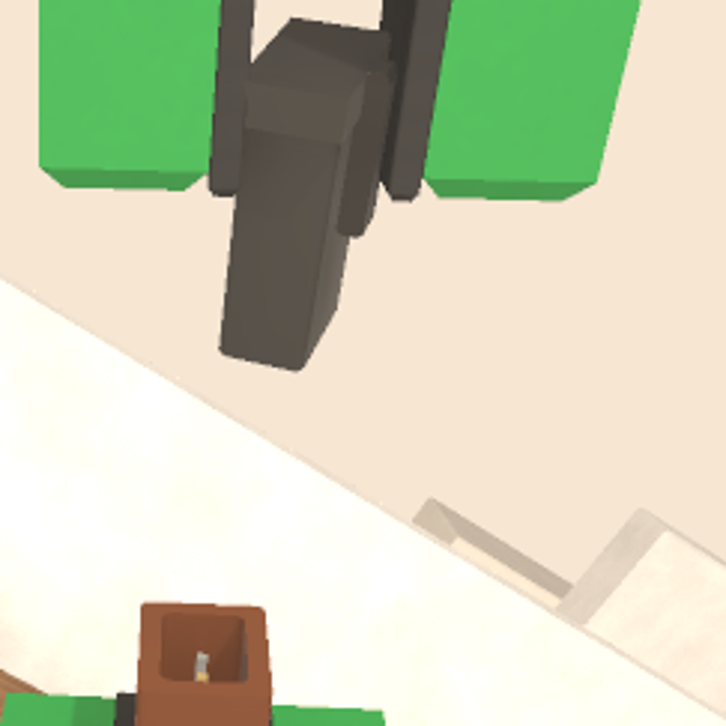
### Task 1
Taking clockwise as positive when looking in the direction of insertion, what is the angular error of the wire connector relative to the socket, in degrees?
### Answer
18.4°
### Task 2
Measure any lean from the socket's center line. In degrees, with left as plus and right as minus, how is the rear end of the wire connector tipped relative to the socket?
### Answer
-1.8°
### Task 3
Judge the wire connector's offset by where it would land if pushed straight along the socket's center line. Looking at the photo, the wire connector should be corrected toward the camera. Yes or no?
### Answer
Yes
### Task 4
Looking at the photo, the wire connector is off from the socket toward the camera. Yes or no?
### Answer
No
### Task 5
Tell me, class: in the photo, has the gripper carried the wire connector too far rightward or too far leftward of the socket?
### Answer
It has carried it too far rightward.
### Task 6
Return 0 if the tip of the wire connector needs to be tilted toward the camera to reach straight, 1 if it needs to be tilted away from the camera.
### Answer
0
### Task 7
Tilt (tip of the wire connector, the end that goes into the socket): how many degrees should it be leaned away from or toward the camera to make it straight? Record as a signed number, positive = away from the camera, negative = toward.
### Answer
-10.3°
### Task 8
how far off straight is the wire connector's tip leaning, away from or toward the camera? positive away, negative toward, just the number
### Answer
+10.3°
